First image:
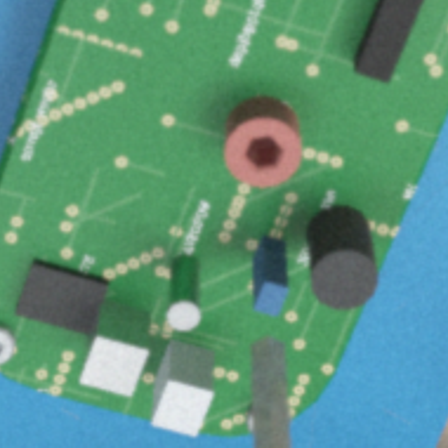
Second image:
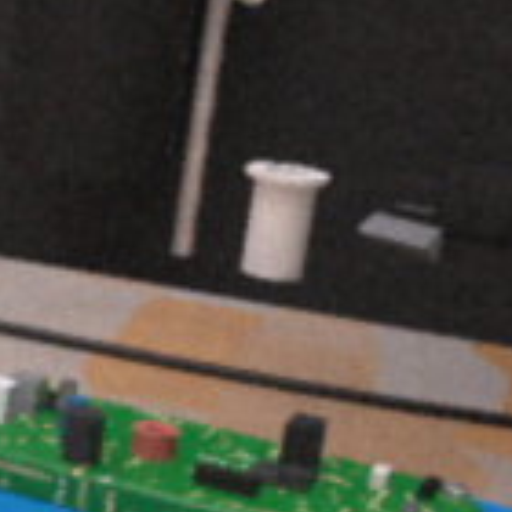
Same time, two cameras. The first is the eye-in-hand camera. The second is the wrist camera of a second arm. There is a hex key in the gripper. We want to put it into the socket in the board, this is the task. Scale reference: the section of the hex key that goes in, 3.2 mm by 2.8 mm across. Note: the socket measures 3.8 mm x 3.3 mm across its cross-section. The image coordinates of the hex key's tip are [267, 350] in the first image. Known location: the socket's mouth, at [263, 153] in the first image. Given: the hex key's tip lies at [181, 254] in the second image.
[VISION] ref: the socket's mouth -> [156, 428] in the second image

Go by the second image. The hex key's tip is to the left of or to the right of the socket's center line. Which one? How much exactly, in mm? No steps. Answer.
0.2 mm left
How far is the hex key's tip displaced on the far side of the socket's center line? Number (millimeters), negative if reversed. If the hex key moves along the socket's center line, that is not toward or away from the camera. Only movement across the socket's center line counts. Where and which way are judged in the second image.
0.4
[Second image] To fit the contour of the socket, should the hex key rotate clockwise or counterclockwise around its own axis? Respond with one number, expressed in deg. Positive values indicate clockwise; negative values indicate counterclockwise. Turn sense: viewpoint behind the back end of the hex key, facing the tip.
21
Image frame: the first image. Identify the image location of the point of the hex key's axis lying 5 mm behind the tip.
[269, 391]
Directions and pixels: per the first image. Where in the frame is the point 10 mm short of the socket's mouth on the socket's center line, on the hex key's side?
[266, 207]
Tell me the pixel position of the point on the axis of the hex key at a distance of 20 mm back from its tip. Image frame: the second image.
[198, 137]
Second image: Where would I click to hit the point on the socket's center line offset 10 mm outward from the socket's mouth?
[164, 373]
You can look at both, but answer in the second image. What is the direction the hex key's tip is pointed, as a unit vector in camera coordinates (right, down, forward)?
[-0.11, 0.95, 0.28]
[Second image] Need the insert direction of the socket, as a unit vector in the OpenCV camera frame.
[-0.11, 0.95, 0.28]
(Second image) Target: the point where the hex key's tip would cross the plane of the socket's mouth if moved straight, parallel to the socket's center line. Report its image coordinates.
[155, 427]
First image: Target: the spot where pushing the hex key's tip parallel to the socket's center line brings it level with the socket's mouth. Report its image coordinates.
[258, 155]
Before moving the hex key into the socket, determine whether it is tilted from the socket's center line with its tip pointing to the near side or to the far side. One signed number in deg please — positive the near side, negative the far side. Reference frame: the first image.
0
